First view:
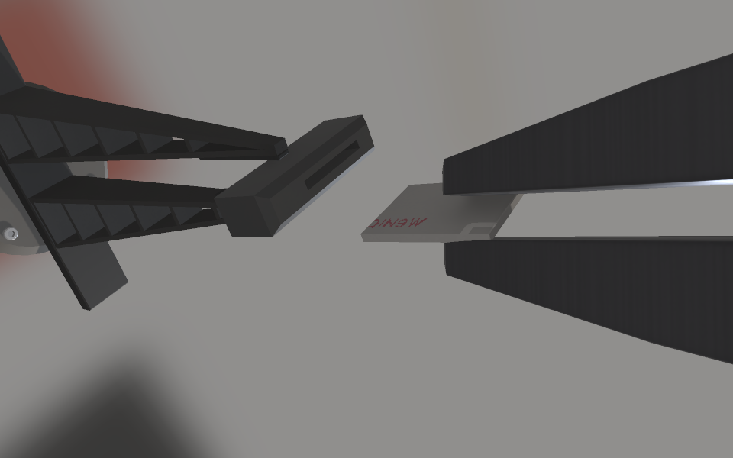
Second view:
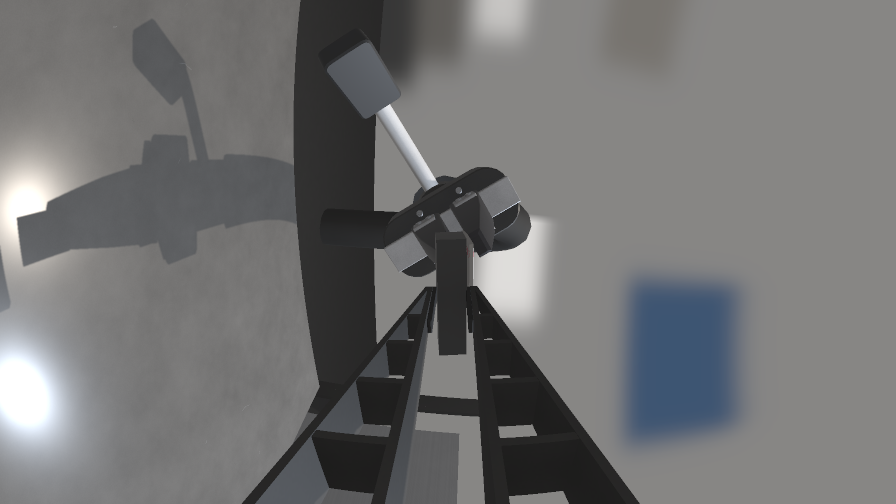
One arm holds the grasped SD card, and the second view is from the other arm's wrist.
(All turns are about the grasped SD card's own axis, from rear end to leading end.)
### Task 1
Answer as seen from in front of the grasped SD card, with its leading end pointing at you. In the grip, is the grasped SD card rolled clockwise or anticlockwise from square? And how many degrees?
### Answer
Clockwise, 29.8°

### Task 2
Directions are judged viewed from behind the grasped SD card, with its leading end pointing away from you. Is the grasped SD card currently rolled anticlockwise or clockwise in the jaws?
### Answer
Anticlockwise

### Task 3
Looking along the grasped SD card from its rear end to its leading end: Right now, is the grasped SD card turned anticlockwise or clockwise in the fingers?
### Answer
Anticlockwise
